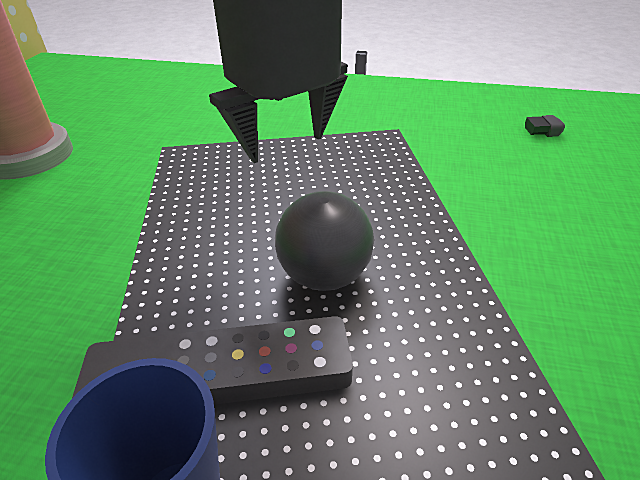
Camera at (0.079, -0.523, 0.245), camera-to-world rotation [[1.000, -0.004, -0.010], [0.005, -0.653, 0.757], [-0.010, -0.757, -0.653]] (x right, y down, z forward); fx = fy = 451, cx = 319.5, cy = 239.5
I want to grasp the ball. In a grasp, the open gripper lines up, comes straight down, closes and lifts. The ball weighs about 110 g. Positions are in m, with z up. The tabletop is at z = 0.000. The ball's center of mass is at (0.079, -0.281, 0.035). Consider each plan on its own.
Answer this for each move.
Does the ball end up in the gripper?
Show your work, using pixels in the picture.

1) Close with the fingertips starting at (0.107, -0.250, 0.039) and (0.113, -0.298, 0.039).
Open fingertips: (360, 209) and (374, 252)
Their height above the table: 0.039 m
Way in: clear.
The fingers overlap it by 0.015 m from their tips.
They only catch its edge, so the first finger pushes it aside.
Answer: No.

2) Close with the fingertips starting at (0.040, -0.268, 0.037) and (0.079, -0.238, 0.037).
Open fingertips: (270, 226) and (323, 202)
Their height above the table: 0.037 m
Way in: clear.
The fingers overlap it by 0.012 m from their tips.
They only catch its edge, so the first finger pushes it aside.
Answer: No.
